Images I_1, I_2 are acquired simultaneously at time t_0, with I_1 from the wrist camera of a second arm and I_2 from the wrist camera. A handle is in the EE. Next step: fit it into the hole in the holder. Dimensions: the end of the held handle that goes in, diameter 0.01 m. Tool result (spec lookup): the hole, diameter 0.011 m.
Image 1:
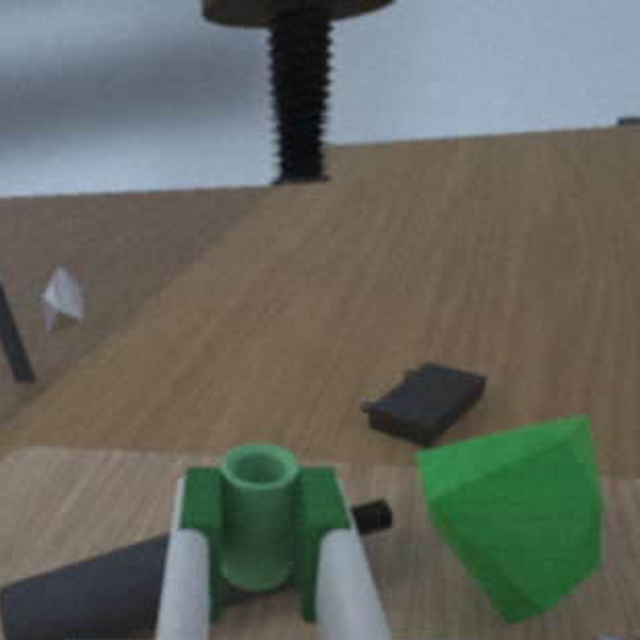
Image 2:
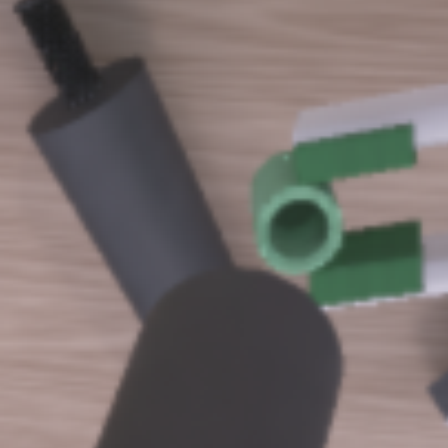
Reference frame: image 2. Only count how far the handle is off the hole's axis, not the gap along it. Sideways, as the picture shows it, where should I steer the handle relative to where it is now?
Further right
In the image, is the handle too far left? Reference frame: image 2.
Yes
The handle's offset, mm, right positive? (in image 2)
-8 mm
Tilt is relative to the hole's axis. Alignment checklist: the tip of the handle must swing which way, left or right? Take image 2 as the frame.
left
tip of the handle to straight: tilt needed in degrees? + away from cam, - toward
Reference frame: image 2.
+3°
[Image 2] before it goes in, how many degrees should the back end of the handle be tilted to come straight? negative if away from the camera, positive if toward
+3°
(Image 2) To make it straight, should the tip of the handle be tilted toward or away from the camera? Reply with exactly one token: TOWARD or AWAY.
AWAY
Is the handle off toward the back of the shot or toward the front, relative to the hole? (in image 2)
Toward the front
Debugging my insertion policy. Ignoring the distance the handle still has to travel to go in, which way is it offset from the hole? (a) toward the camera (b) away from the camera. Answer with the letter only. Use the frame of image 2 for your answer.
a
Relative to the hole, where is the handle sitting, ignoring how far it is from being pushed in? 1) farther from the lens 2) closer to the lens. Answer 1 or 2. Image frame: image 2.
2
